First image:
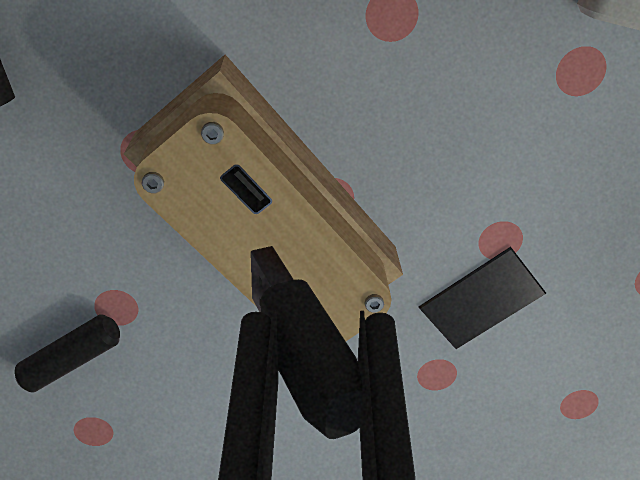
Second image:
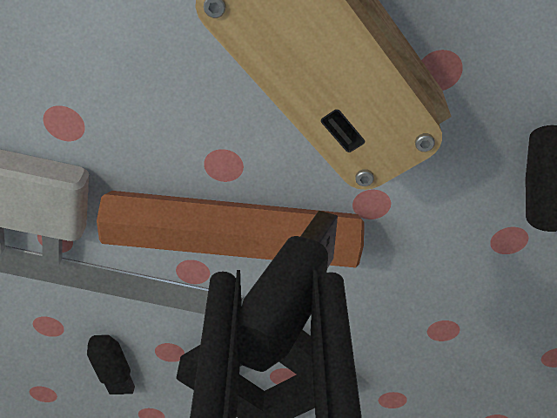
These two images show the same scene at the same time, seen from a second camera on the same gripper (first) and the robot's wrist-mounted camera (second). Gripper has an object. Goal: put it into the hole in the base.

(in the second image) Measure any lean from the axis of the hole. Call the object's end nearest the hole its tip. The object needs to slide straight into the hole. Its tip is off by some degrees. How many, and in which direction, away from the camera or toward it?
9.0 degrees, away from the camera.

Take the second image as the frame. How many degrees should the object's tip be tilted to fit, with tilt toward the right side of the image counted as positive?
-20.4°

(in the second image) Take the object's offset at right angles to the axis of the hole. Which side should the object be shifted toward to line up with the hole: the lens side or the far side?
the lens side

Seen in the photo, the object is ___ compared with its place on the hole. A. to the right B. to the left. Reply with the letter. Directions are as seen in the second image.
B

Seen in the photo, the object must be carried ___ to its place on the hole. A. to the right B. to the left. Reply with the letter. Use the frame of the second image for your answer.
A

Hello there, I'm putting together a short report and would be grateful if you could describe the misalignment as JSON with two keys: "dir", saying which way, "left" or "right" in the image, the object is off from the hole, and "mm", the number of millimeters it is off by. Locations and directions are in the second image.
{"dir": "left", "mm": 5.3}

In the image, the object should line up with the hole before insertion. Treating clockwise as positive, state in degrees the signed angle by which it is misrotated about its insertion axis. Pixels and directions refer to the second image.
+39.4°

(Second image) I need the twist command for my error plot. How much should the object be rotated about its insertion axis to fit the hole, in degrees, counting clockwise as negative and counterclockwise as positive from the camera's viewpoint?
39.4°
